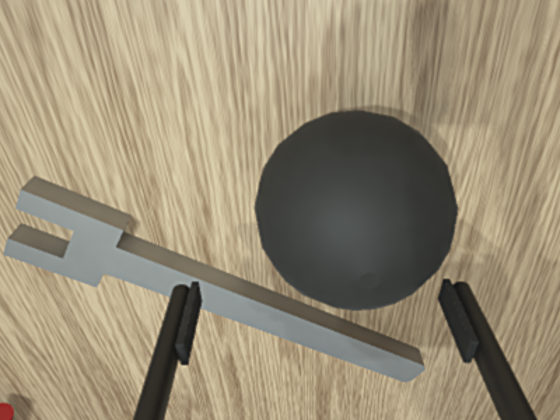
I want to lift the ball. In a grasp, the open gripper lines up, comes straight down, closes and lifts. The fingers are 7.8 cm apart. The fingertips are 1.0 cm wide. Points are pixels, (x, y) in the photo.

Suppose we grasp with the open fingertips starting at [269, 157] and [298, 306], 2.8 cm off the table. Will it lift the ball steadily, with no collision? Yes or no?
No
